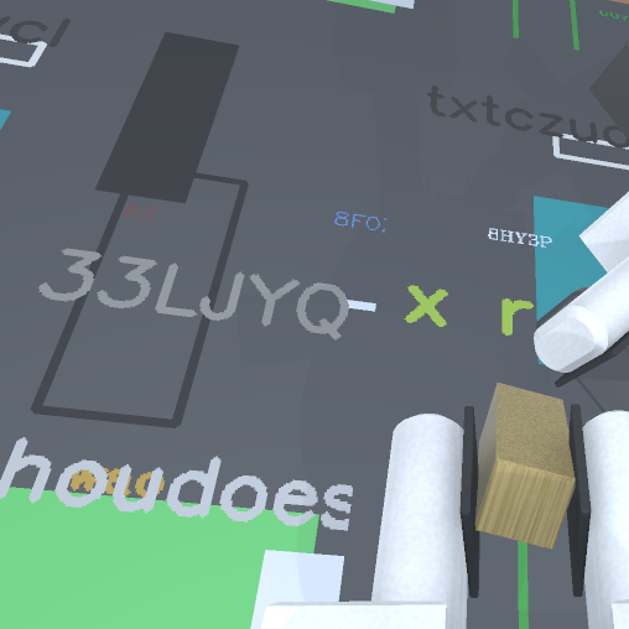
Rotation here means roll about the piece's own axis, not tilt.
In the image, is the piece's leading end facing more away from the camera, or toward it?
Away
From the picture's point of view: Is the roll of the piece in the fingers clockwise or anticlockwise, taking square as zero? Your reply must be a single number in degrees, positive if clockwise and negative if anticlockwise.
+17
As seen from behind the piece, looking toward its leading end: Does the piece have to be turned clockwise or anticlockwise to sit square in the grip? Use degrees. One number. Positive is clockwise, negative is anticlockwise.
-17
